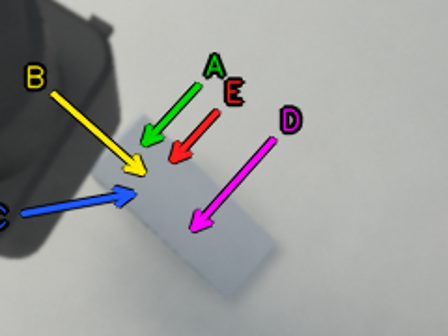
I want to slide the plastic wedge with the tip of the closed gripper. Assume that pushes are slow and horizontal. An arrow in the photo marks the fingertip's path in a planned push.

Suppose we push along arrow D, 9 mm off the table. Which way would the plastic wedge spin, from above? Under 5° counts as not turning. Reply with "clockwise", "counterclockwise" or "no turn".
clockwise
